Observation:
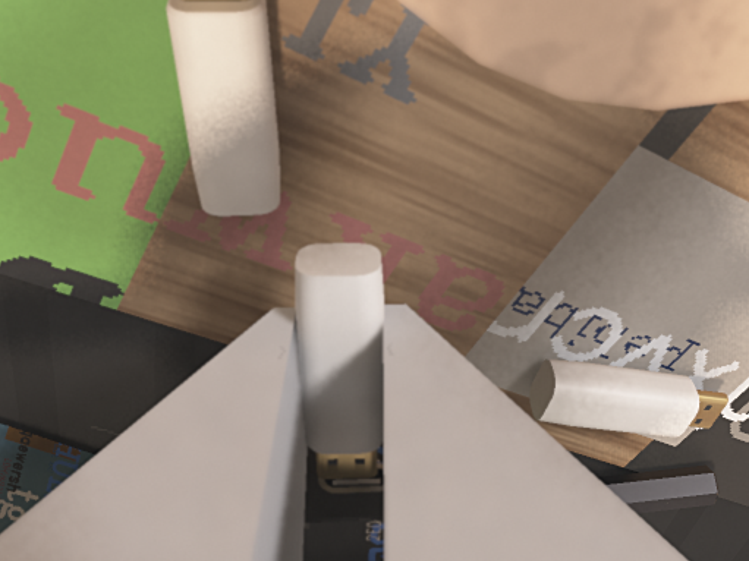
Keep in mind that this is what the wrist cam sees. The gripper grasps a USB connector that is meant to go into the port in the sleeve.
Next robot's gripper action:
Swing the USB connector's back end 4.1 degrees right and 9.8 degrees towards the camera, pivoting on its leading end. Turn it 3.9 degrees counterclockwise, as seen from its back end. Shift the USB connector 1.4 mm right. Then guide it straight in.
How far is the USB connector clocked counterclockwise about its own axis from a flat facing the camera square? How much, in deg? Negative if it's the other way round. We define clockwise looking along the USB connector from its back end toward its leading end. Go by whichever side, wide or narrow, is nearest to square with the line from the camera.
-3.3
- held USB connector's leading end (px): [347, 473]
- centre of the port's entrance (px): [357, 478]
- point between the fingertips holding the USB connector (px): [344, 354]
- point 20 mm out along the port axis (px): [363, 378]
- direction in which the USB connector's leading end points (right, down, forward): [-0.02, 0.85, 0.52]
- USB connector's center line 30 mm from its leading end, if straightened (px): [355, 313]
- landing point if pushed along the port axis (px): [347, 475]
